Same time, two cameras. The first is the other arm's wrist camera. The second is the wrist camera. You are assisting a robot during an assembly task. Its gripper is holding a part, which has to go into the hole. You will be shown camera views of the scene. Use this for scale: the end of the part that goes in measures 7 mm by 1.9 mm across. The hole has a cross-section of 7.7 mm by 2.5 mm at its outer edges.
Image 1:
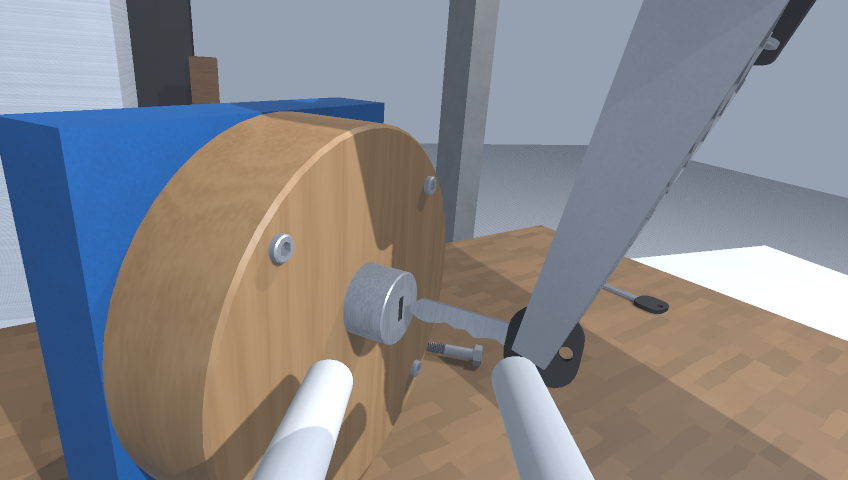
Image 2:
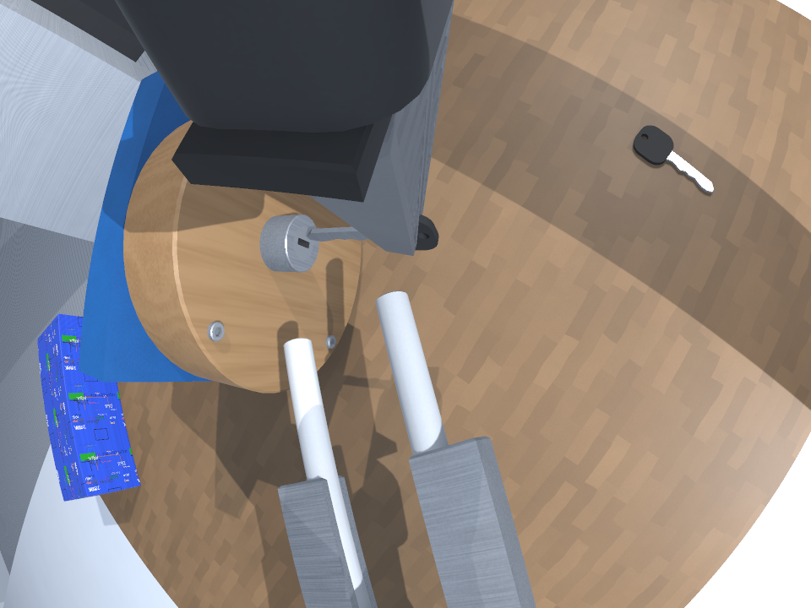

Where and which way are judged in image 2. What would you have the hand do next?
Twist the part 15 degrees counterclockwise, as seen from its back end. Move the part 2.7 mm down in the image and 0.7 mm closer to the camera. Then guide it straight in.
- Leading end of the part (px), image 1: (411, 306)
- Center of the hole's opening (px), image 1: (400, 308)
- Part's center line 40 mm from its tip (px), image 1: (545, 346)
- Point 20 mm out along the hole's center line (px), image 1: (463, 327)
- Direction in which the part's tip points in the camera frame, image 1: [-0.91, -0.22, 0.36]
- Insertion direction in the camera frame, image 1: [-0.90, -0.21, 0.39]
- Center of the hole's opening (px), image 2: (303, 243)
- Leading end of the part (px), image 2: (309, 236)
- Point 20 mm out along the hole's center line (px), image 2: (349, 242)
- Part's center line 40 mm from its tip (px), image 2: (408, 232)
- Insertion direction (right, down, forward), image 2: [-0.93, -0.06, 0.37]
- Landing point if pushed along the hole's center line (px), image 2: (304, 236)
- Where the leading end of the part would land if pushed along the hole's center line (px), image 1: (405, 305)
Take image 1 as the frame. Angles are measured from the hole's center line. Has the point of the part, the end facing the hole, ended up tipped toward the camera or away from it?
Toward the camera
